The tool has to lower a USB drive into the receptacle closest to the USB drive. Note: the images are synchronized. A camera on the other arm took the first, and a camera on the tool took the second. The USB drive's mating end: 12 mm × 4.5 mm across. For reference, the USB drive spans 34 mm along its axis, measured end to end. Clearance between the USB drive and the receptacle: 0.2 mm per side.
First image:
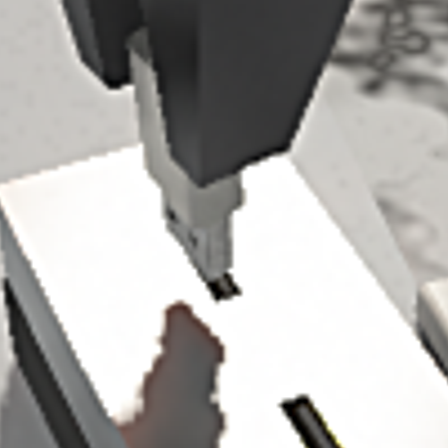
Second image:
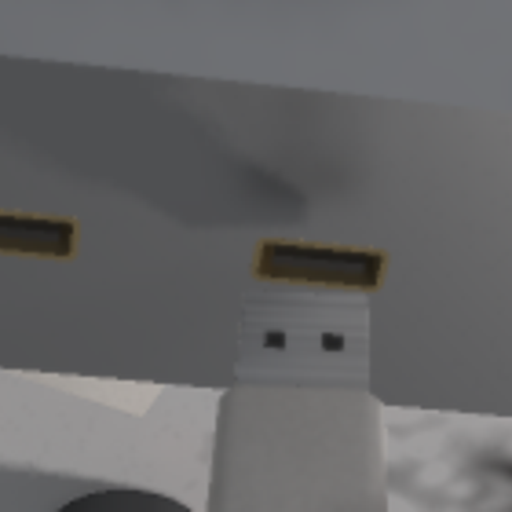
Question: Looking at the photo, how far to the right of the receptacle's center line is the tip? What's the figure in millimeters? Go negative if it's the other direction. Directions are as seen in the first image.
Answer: -2
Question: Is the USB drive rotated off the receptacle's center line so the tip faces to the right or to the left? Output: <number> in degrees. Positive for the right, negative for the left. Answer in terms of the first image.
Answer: 3
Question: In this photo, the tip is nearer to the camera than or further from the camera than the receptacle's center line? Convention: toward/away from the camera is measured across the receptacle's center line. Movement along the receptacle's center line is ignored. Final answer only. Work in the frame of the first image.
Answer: nearer
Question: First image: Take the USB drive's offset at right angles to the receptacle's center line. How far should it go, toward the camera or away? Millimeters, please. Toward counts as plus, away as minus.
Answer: -3 mm
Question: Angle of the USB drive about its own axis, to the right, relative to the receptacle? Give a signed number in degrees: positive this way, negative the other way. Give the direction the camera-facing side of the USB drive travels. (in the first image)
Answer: 8
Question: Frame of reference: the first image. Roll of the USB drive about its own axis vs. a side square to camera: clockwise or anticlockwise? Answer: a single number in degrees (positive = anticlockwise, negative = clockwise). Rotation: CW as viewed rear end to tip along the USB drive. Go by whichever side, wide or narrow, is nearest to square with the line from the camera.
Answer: 29
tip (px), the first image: [199, 248]
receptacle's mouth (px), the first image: [212, 271]
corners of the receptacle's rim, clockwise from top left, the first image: [180, 248], [210, 239], [246, 295], [215, 305]
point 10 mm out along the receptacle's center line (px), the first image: [213, 221]
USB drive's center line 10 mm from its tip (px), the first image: [195, 199]
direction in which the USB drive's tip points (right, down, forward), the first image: [0.01, 0.56, 0.83]
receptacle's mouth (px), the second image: [319, 264]
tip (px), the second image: [305, 309]
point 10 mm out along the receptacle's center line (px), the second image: [321, 354]
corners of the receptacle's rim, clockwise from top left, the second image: [263, 242], [383, 254], [375, 287], [257, 275]
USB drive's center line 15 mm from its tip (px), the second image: [299, 452]
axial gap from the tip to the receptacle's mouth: 8 mm
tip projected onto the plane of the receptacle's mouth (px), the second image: [304, 241]
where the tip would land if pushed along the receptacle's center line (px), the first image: [198, 287]
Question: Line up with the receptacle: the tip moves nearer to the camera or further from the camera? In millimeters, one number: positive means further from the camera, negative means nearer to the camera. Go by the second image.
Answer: 3
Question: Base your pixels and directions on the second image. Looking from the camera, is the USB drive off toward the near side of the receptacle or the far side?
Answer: Near side
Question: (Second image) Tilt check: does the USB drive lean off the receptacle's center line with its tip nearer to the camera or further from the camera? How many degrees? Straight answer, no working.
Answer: 6° further
